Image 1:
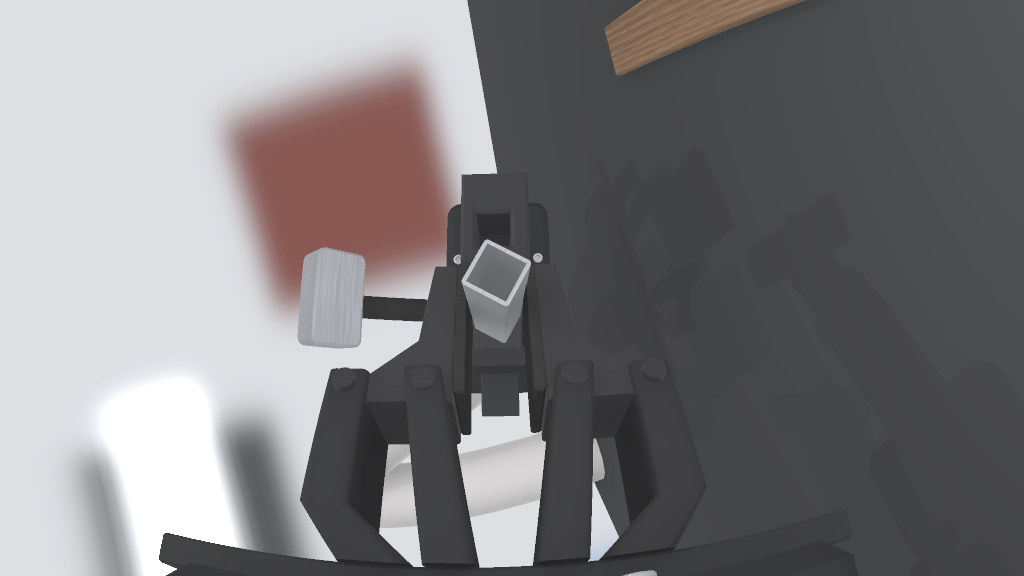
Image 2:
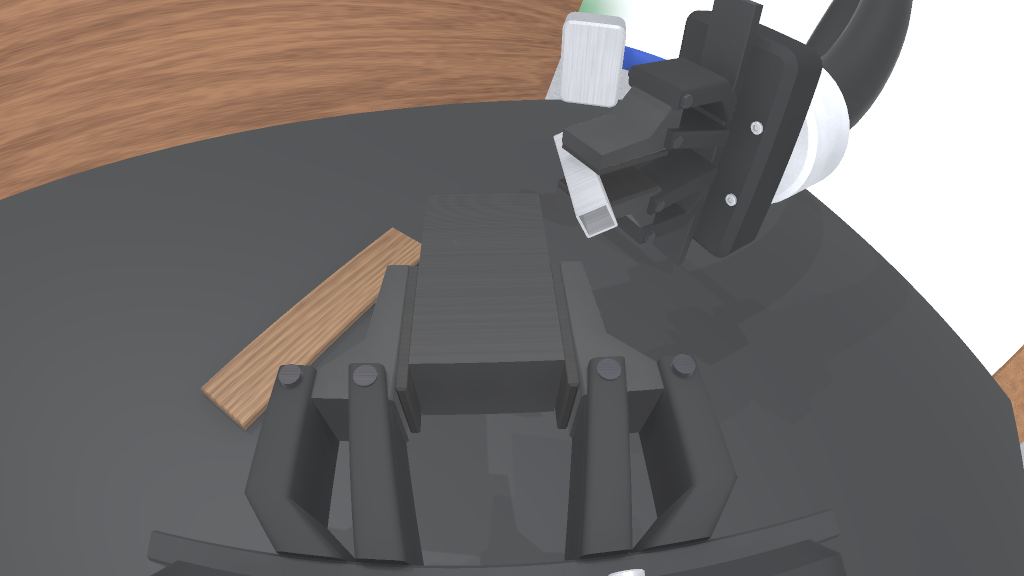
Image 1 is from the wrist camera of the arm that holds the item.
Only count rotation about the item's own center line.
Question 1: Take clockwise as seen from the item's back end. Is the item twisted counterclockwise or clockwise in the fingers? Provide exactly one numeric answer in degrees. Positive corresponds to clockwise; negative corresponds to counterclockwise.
29.7
